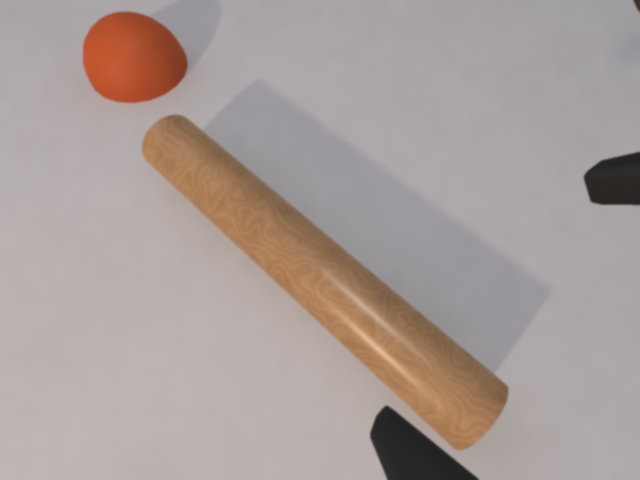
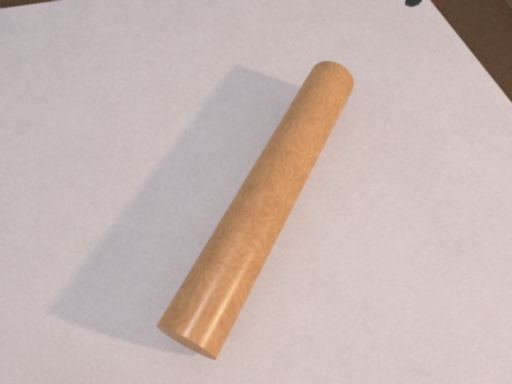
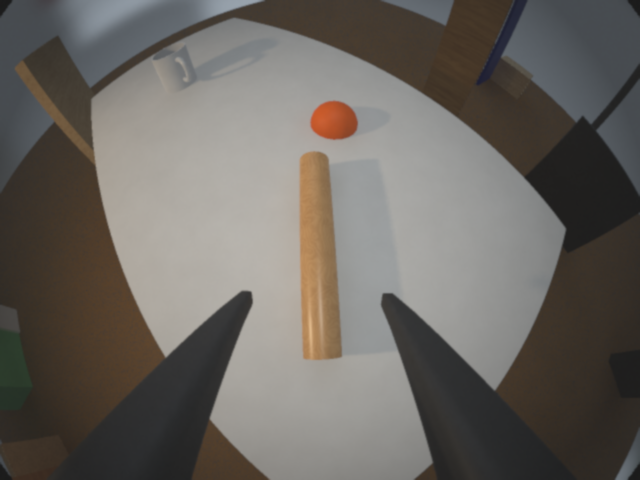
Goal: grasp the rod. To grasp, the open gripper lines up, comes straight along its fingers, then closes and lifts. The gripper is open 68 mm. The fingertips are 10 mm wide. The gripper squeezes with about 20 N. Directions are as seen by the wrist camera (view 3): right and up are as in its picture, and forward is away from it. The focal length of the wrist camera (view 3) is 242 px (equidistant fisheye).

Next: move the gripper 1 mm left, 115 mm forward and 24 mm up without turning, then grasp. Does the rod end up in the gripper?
Yes.

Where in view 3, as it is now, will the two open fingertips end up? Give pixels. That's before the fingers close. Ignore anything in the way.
(282, 245) and (351, 247)

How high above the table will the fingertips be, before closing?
18 mm

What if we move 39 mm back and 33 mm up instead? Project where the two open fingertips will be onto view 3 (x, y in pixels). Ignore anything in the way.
(221, 232) and (409, 235)

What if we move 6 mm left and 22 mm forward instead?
(253, 288) and (363, 291)

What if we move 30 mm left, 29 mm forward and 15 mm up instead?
(221, 262) and (324, 265)

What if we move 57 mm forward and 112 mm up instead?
(275, 138) and (360, 139)

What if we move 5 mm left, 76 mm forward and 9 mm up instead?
(271, 265) and (353, 267)

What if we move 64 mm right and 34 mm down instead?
(370, 356) and (472, 343)

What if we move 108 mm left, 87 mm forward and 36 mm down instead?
(177, 305) and (239, 312)

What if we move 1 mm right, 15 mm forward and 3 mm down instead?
(262, 295) and (377, 297)
